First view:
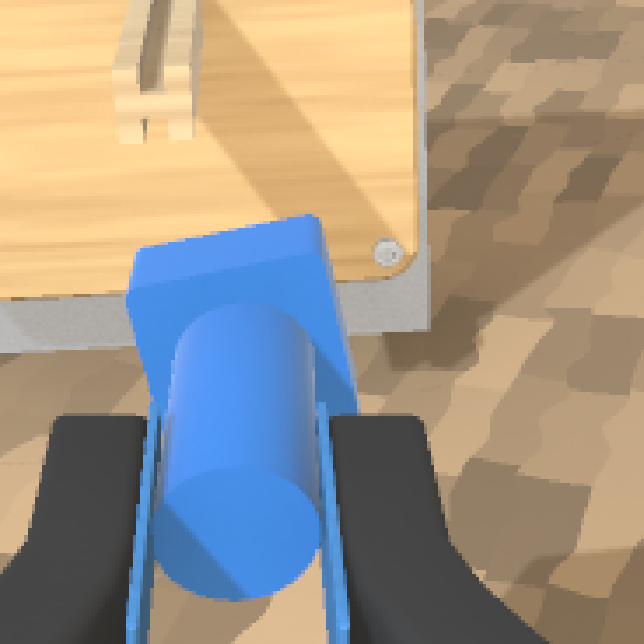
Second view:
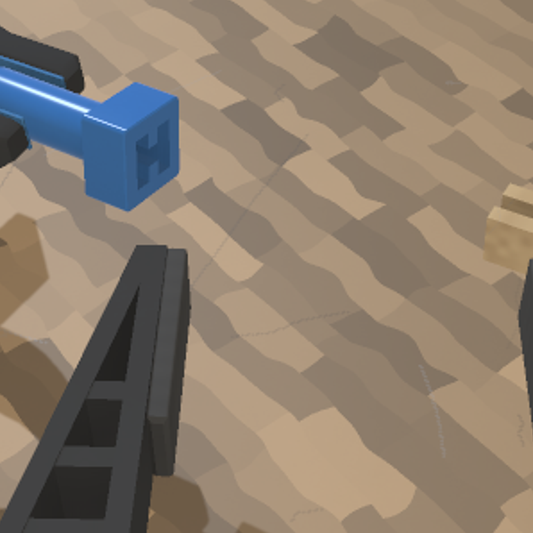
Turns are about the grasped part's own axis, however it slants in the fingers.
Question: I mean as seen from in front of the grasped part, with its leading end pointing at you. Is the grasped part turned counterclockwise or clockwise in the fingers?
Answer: Clockwise
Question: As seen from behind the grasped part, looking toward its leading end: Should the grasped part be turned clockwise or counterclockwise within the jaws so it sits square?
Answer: Clockwise
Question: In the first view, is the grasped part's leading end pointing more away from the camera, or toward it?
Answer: Away
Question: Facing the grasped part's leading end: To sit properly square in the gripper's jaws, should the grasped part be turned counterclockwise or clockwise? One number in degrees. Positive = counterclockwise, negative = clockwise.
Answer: +13
